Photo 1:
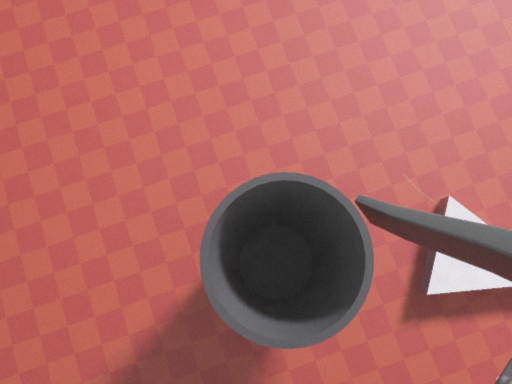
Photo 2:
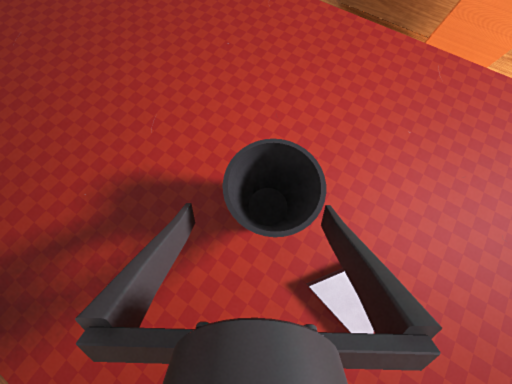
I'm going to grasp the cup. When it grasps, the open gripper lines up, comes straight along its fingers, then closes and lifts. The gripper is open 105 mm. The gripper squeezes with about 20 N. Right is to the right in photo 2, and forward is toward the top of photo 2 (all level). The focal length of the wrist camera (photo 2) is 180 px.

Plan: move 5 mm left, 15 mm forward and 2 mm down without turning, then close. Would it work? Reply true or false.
true

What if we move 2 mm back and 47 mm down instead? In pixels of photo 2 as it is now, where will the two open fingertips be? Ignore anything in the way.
[208, 222] and [307, 224]
